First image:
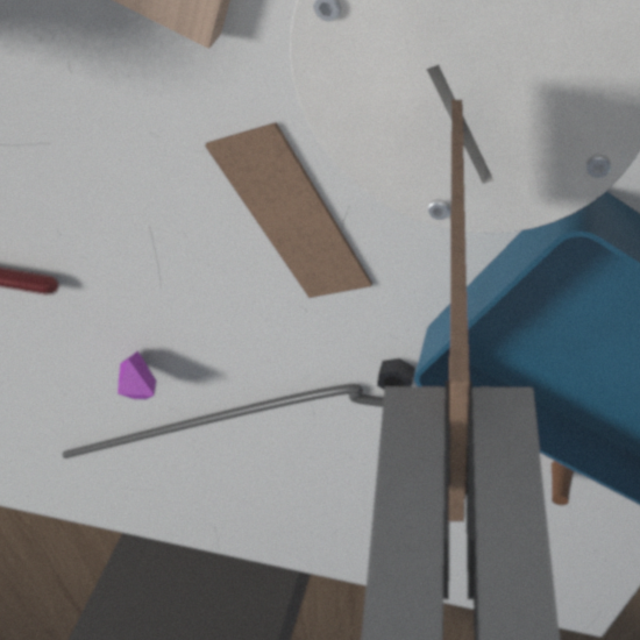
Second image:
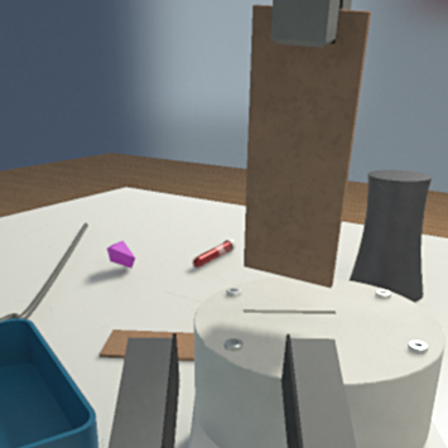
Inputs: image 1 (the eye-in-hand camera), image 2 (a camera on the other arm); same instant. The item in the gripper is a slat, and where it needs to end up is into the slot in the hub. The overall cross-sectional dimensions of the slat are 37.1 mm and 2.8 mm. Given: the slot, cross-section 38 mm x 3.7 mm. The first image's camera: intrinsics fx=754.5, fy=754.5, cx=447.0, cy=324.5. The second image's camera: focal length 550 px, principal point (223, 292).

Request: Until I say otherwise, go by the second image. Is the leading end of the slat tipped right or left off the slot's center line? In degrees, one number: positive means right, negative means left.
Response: -1
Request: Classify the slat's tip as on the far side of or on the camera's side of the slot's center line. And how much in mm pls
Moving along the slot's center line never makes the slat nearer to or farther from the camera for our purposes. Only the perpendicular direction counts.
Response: 0.3 mm to the camera's side
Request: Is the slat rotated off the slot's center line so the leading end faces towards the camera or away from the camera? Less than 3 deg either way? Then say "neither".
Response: Away
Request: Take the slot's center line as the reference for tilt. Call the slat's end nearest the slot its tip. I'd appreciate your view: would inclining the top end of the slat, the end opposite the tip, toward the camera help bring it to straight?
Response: No
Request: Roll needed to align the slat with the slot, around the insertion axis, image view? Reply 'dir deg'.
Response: ccw 25
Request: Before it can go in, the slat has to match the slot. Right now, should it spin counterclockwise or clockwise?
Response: counterclockwise
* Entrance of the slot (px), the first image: (462, 127)
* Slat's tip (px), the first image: (456, 166)
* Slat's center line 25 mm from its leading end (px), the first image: (456, 220)
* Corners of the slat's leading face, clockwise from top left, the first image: (451, 99), (462, 99), (460, 225), (450, 225)
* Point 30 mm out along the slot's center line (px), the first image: (443, 193)
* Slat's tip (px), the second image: (287, 276)
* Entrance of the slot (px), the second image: (289, 311)
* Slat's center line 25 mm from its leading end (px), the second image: (291, 218)
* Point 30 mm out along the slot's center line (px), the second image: (293, 241)
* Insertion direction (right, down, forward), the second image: [-0.01, 0.92, 0.38]
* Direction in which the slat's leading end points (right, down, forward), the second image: [-0.01, 0.84, 0.54]
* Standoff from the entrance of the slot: 15.7 mm
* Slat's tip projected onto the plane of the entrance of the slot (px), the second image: (284, 311)
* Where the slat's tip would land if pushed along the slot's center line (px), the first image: (465, 133)
